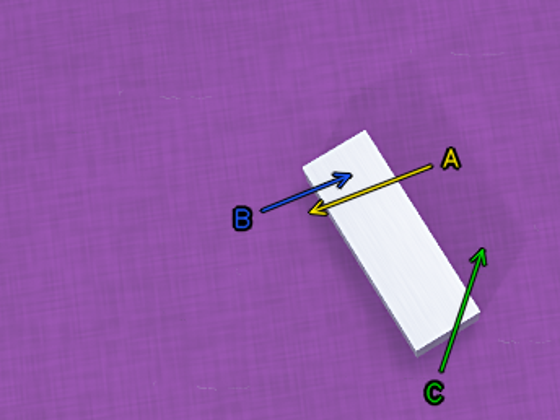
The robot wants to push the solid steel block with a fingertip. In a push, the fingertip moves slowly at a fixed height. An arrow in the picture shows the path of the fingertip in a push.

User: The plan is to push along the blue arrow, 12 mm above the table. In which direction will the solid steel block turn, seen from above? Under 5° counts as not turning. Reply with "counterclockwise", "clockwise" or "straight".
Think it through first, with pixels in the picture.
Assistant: The push goes from (262, 210) to (348, 175).
In the picture, it goes mostly right.
The center of mass is at (391, 244).
The push's line passes above the center of mass.
Pushing right, above the center of mass, turns it clockwise.
Answer: clockwise
